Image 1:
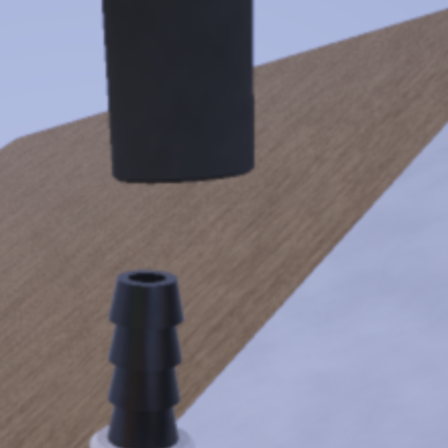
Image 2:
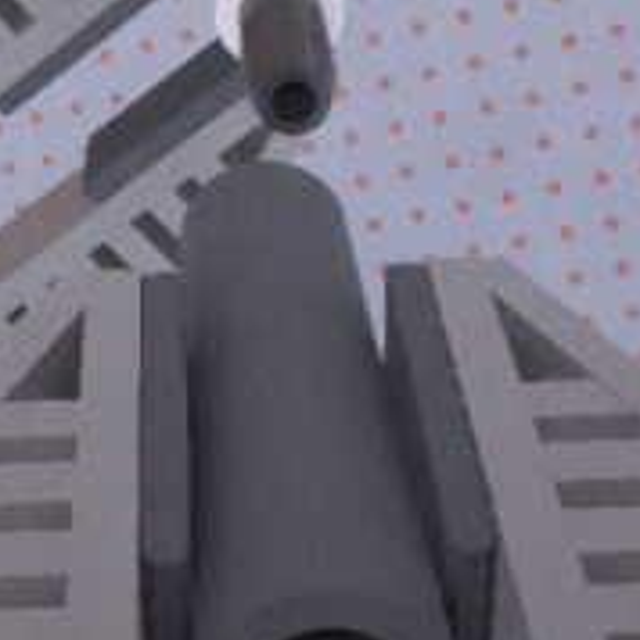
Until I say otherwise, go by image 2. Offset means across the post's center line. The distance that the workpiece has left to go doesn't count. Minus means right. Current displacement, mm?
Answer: 3 mm
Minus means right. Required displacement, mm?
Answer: -3 mm
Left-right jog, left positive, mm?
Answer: -3 mm
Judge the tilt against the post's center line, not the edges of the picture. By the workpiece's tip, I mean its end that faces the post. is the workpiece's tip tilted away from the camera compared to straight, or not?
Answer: yes
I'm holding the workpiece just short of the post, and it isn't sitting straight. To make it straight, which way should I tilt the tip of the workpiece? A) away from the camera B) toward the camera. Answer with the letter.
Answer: B
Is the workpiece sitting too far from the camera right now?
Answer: Yes
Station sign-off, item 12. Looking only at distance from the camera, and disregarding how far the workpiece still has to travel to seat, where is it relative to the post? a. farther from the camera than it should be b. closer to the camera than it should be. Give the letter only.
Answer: a
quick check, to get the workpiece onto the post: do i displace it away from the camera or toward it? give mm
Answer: toward the camera, 5 mm
